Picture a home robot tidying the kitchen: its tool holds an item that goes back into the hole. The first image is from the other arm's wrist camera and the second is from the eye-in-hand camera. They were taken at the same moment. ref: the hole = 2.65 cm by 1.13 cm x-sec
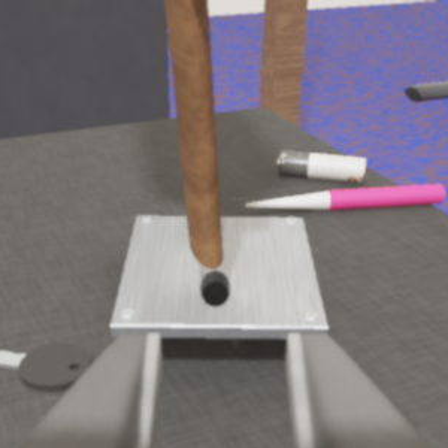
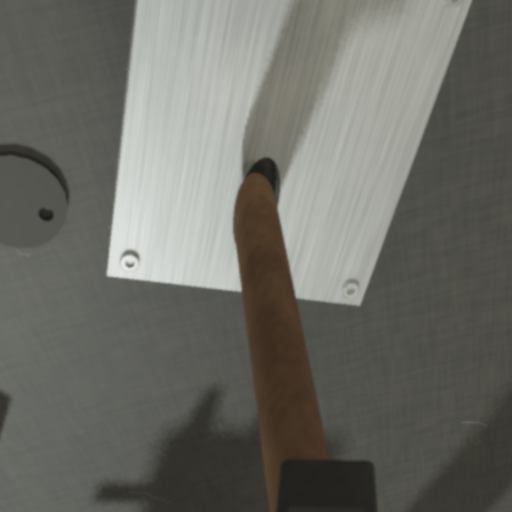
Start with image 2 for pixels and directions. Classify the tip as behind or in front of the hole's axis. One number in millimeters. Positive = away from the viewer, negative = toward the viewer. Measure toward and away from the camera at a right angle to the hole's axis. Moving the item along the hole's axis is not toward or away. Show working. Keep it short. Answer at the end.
Image 2: tip at (255, 223), hole at (256, 207)
Image 1: tip at (205, 248), hole at (215, 288)
Let g be the gap along the axis, d the offset away from image 2's camera, and s the offset to the right in image 2
s ≈ -1.6 mm
In image 2 it looks 3.2 mm out along the axis: 0.45 g + 0.89 d + 0.01 s = 3.2
In image 1 it looks 14.1 mm out along the axis: 0.86 g - 0.42 d + 0.29 s = 14.1
Solving: g = 15.0 mm, d = -4.0 mm
Final answer: -4.0

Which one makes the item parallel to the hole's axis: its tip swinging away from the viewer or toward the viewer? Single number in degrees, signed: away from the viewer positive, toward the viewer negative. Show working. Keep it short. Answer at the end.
If it were straight, the item would be seen about 28° from end-on
It's seen about 33° from end-on
Its tail end leans 33 - 28 = 5° away from the viewer, so its tip points toward the viewer
Final answer: 5

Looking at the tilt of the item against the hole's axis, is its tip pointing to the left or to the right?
Right

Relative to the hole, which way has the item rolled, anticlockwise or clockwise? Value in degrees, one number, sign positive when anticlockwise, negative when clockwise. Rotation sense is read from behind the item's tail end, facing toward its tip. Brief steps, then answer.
Across its tip, its midline runs from (233, 224) to (278, 222)
Matched to the hole, that would run from (234, 219) to (277, 227)
So it's rolled about 15° anticlockwise
Final answer: 15

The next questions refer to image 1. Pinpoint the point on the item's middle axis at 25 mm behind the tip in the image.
(200, 186)

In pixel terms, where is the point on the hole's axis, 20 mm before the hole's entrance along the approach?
(215, 238)

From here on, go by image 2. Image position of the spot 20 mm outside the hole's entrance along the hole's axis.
(271, 243)

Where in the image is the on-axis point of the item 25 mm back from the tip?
(266, 287)

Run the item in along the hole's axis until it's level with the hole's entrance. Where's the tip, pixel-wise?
(244, 196)

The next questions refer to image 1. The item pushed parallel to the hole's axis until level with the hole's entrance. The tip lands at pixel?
(205, 284)
